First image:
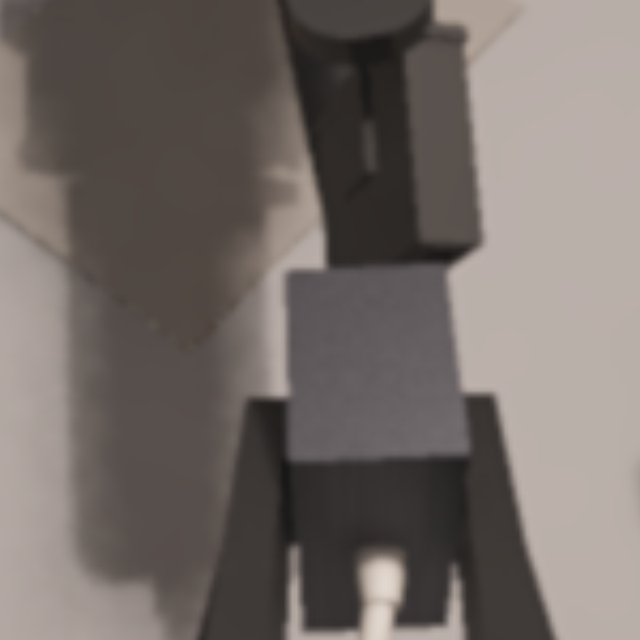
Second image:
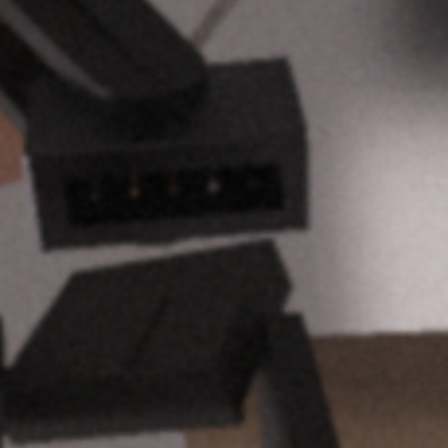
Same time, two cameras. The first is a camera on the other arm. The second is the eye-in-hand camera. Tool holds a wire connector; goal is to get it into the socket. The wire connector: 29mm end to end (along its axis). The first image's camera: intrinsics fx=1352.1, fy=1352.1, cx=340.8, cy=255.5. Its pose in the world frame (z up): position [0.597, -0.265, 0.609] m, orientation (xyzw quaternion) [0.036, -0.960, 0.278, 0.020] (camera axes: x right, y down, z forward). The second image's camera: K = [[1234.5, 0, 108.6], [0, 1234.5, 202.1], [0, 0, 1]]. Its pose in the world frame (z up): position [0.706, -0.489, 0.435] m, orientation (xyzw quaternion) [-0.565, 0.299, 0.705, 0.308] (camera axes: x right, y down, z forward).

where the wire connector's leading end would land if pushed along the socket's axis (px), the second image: (175, 225)
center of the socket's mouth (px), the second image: (174, 195)
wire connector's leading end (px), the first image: (400, 283)
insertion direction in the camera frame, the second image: [0.00, -0.54, 0.84]
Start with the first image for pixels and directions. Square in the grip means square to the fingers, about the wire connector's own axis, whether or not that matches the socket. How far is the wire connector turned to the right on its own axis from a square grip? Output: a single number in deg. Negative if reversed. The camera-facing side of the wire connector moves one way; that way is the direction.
+24
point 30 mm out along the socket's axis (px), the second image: (184, 317)
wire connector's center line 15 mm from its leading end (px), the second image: (144, 340)
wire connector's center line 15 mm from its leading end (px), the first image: (392, 176)
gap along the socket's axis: 14 mm
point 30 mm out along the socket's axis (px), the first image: (352, 192)
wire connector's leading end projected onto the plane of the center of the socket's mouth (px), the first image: (408, 370)
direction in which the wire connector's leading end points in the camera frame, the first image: [0.06, 0.95, -0.30]
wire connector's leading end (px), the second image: (179, 277)
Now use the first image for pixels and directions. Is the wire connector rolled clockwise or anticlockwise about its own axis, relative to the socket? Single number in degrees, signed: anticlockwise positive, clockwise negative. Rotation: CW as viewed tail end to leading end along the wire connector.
+19
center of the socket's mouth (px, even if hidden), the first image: (364, 373)
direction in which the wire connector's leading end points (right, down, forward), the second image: [0.36, -0.52, 0.77]
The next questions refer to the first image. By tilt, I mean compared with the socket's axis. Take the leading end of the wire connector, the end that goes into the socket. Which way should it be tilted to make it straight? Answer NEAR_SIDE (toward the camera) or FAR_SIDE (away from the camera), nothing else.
NEAR_SIDE
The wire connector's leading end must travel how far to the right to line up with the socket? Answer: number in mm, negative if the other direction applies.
-6
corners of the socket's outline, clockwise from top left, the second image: (62, 180), (283, 161), (284, 210), (69, 228)
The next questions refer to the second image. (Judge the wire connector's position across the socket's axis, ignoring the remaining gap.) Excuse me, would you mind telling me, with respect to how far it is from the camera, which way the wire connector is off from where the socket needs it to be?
Too far from the camera
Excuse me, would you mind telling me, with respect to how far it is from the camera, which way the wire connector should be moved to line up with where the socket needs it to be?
Nearer the camera
